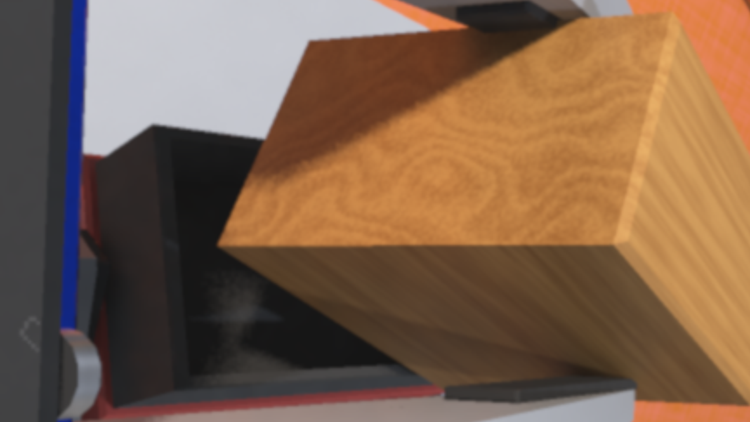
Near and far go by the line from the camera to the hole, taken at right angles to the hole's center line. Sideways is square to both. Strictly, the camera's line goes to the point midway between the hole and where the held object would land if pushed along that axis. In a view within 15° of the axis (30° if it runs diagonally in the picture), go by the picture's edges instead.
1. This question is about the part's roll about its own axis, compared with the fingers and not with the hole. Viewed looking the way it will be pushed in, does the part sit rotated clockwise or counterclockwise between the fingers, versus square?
clockwise
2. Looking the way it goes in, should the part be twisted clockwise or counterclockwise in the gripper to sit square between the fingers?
It should be twisted counterclockwise in the gripper.
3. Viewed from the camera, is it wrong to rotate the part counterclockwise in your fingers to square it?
No
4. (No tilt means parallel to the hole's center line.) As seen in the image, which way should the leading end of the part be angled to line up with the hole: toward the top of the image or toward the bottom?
bottom
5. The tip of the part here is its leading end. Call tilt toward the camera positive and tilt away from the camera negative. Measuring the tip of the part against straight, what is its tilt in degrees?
+13.9°
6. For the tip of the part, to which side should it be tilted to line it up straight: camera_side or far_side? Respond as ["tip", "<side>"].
["tip", "far_side"]
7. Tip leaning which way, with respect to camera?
Toward the camera.
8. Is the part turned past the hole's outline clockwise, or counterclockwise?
clockwise
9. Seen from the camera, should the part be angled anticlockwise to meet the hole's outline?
Yes
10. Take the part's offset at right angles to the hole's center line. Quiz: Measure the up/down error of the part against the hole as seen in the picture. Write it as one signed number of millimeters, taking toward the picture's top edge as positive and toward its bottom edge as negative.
+2.6 mm
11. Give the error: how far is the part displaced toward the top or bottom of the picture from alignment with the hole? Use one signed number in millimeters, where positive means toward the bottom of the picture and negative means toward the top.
-2.6 mm
